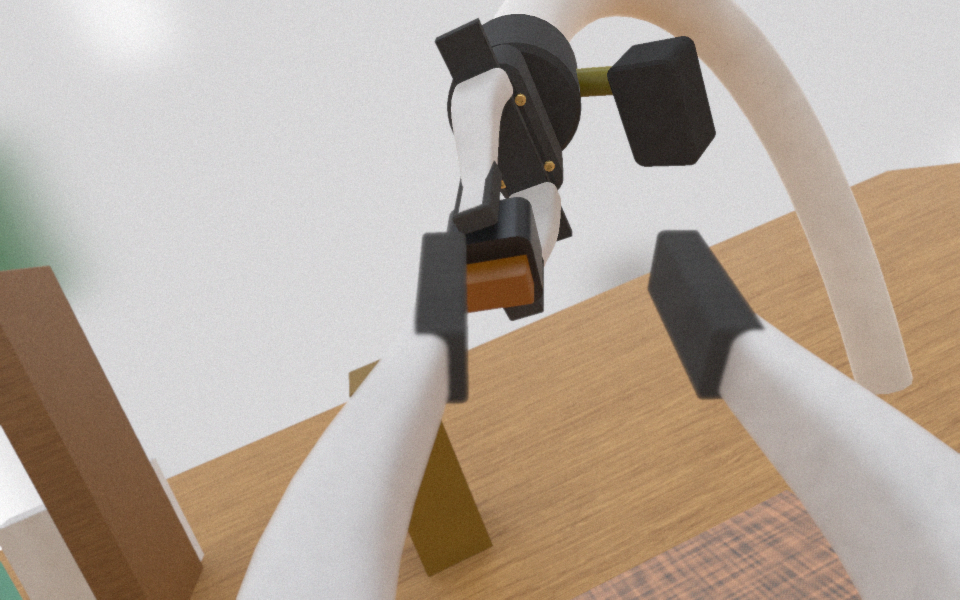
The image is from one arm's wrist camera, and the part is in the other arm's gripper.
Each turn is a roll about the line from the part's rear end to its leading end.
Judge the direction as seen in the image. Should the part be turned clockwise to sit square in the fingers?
No
